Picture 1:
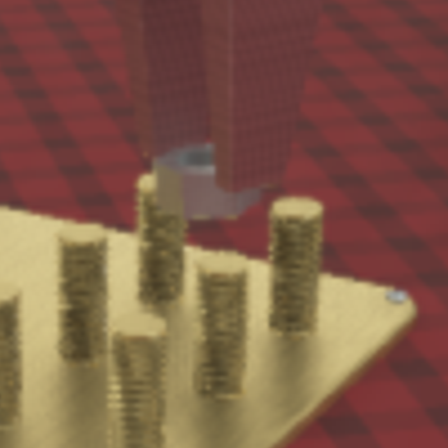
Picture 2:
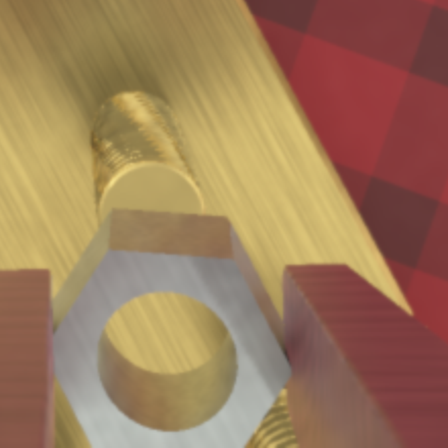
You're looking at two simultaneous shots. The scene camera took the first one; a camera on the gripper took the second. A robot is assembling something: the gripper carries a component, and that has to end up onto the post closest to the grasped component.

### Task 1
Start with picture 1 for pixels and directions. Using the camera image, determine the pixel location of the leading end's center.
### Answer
[208, 204]

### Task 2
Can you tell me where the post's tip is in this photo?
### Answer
[222, 261]

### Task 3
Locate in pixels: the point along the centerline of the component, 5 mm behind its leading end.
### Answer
[207, 177]

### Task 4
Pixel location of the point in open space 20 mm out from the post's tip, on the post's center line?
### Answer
[224, 155]

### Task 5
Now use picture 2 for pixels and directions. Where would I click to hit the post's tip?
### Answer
[152, 216]

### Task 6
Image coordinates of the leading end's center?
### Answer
[165, 309]

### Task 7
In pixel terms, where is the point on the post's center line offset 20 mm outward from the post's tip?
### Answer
[172, 311]

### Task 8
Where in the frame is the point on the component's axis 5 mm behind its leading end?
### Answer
[166, 339]

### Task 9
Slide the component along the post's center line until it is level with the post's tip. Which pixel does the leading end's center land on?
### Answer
[154, 254]

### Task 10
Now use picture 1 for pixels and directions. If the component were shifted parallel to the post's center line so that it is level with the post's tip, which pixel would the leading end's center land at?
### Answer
[207, 265]

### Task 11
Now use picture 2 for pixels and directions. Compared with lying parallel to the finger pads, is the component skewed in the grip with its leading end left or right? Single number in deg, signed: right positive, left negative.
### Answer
4

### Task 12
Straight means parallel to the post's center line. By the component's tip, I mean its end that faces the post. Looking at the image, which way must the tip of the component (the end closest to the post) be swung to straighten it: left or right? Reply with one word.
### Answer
left

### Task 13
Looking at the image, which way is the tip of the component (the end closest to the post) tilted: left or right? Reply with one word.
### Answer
right
